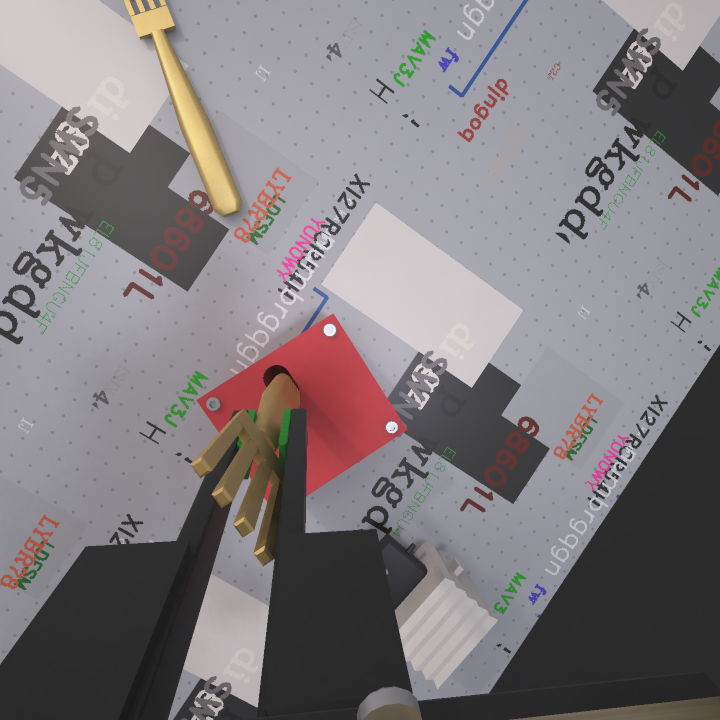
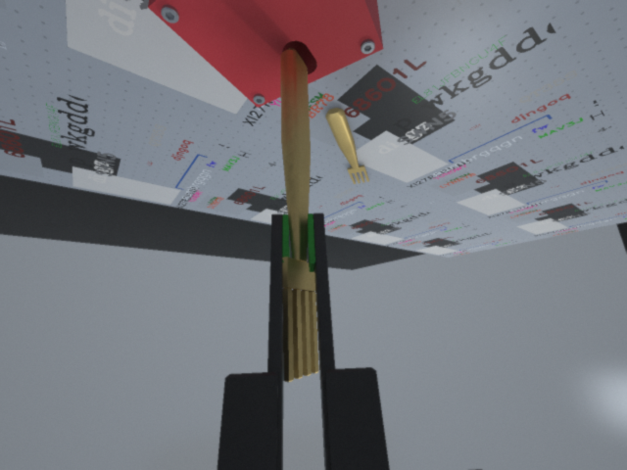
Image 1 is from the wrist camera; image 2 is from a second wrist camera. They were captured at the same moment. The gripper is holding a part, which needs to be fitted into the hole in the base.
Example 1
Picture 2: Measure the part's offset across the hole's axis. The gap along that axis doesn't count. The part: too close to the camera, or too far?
Too close

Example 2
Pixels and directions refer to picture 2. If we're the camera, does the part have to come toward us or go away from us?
away from us

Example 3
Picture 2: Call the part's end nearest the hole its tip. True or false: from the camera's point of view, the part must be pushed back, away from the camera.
True

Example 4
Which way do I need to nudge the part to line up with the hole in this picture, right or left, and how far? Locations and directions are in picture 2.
Right, 2.7 mm

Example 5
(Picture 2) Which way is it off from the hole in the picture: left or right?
Left

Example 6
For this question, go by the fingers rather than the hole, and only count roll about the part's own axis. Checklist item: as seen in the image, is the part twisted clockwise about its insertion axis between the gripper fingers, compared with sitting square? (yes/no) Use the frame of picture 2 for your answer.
No

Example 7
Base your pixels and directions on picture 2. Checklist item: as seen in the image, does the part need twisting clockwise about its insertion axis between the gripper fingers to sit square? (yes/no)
Yes

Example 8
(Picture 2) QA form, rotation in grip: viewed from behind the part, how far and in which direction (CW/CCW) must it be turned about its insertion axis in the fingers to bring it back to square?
31.8° CW
